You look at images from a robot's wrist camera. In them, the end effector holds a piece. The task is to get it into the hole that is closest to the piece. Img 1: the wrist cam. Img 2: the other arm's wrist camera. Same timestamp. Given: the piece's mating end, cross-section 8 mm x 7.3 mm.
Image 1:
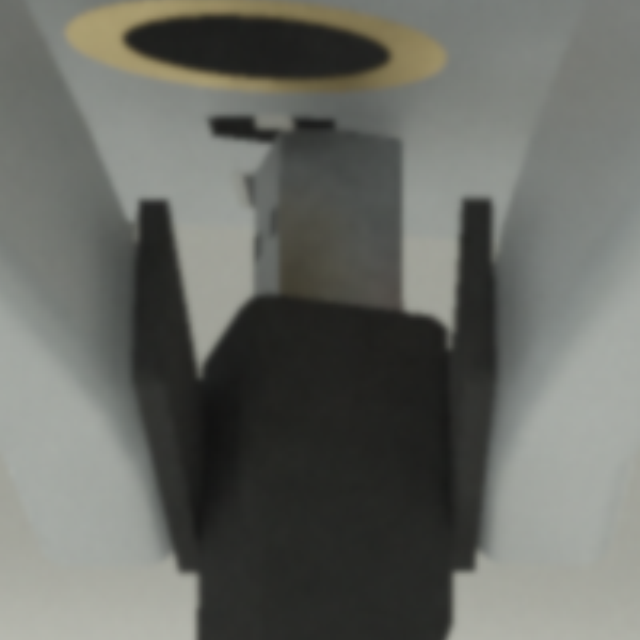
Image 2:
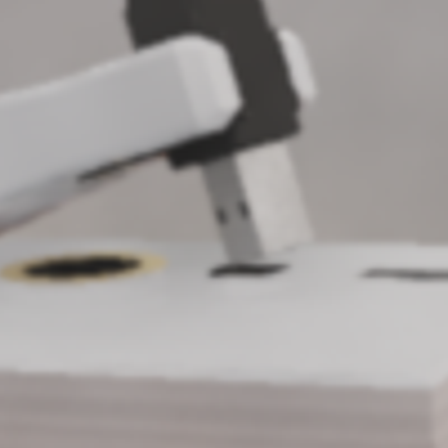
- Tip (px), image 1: (324, 157)
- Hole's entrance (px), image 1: (272, 130)
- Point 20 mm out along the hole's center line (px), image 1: (252, 460)
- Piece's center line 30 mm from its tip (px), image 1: (322, 631)
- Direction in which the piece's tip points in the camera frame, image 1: [0.00, -0.93, 0.36]
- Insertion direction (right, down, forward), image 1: [0.05, -0.99, 0.08]
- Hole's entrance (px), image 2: (244, 271)
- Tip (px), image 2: (268, 255)
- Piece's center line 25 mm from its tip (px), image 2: (203, 43)
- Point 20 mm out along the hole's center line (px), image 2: (234, 92)
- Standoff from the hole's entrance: 1.2 mm
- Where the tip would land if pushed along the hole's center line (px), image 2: (268, 266)
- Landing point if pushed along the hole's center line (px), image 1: (325, 138)

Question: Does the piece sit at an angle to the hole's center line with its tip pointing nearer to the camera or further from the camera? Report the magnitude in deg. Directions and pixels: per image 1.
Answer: Further, 16.3°

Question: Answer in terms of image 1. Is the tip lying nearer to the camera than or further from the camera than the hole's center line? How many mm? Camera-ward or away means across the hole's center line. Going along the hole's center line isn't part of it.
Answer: Further, 1.5 mm

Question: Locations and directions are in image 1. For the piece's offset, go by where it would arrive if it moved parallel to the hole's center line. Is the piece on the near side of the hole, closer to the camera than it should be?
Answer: No

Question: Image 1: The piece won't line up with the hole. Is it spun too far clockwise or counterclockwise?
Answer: It's spun 17.5° too far clockwise.

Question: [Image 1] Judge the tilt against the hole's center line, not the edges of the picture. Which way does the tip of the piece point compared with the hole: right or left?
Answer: Left

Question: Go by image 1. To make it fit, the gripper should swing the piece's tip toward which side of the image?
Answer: Right

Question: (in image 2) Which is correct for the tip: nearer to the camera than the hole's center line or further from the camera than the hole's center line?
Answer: Further

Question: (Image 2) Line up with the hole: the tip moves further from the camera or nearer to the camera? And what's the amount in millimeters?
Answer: Nearer, 2.3 mm

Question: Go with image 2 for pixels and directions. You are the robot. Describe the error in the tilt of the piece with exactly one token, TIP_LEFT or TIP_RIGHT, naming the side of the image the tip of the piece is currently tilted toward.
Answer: TIP_RIGHT

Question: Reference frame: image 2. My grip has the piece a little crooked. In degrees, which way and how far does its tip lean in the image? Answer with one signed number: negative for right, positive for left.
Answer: -13.6°
